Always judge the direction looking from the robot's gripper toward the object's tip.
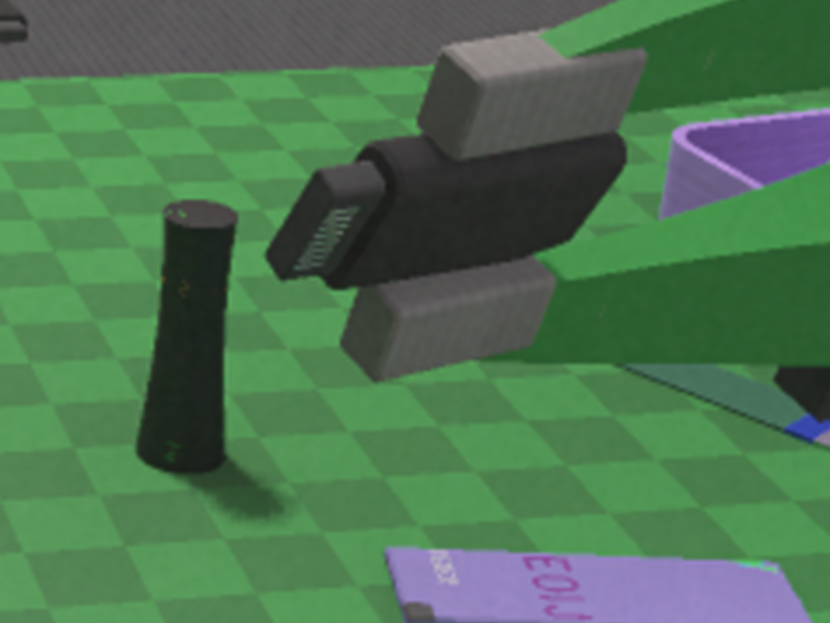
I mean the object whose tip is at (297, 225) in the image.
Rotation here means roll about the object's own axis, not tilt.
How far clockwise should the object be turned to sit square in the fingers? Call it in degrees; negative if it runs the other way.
13.2

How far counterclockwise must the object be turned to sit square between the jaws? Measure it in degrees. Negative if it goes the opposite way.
-13.2
